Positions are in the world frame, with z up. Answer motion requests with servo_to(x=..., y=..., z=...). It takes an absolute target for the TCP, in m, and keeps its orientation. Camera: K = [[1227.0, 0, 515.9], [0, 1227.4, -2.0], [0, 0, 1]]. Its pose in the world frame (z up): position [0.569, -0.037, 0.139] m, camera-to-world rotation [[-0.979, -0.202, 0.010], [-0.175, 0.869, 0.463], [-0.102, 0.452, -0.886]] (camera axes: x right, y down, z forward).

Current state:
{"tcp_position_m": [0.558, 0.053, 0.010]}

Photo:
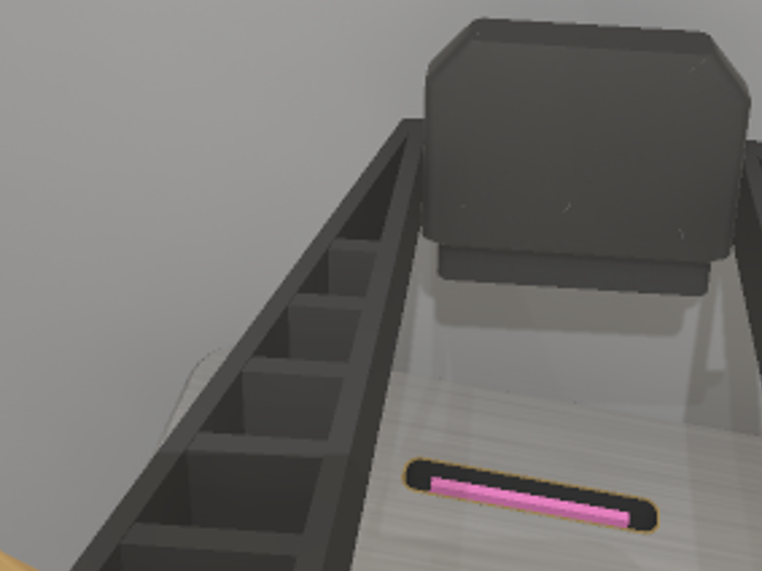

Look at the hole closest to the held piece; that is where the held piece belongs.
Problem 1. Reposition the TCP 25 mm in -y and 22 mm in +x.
servo_to(x=0.580, y=0.028, z=0.010)
